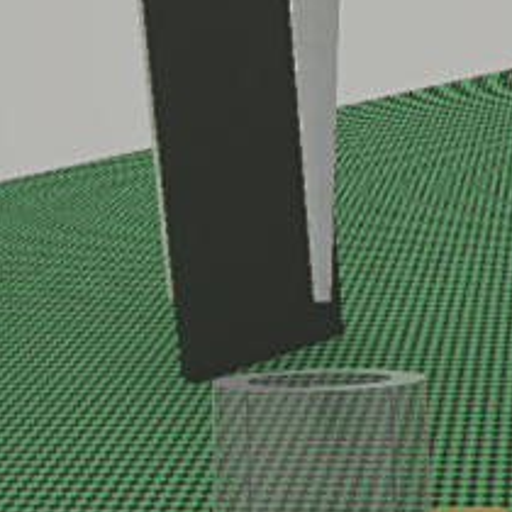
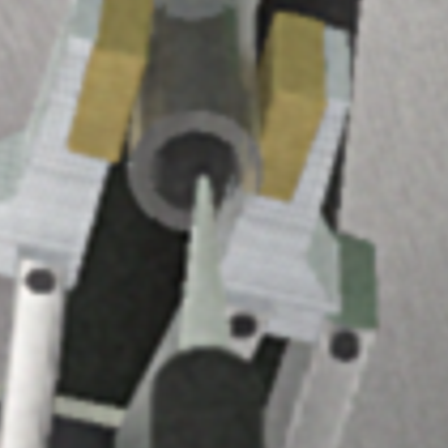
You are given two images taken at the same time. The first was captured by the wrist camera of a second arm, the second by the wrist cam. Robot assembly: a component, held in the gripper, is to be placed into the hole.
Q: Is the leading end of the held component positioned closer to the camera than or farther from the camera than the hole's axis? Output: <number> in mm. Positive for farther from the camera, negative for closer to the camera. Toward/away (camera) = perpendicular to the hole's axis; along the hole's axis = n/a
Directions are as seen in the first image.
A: +2

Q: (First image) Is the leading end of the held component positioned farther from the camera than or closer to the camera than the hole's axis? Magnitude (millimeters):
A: Farther, 2 mm

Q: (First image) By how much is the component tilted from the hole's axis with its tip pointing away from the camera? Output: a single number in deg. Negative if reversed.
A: 0.0
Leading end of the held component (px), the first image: [322, 300]
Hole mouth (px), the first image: [319, 379]
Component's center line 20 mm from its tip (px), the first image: [316, 52]
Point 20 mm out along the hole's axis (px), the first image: [312, 122]
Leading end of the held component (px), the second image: [203, 182]
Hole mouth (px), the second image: [195, 172]
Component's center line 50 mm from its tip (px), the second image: [206, 417]
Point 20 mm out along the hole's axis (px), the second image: [196, 252]
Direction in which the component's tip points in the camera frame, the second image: [0.00, -0.55, 0.84]
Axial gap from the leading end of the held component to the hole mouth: 6 mm
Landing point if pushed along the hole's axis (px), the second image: [203, 159]
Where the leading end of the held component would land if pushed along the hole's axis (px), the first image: [324, 376]

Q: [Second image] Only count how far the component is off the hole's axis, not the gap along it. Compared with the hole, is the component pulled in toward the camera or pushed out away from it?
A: Pulled in

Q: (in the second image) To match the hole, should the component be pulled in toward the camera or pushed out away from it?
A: Pushed out
